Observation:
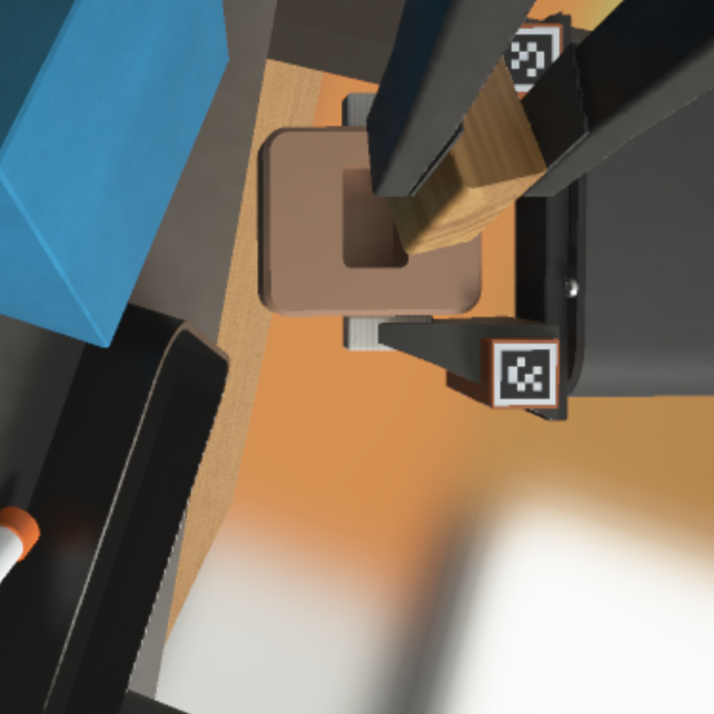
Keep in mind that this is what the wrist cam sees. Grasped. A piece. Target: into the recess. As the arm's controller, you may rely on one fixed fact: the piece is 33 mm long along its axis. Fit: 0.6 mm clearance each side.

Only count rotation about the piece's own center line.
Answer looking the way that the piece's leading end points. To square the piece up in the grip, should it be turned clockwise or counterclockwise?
clockwise
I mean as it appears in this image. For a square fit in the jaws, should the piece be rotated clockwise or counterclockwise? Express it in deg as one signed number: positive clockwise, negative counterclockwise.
13
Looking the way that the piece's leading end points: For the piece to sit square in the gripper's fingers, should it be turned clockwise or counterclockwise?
clockwise
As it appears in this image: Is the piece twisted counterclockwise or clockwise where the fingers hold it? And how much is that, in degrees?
counterclockwise, 13 degrees
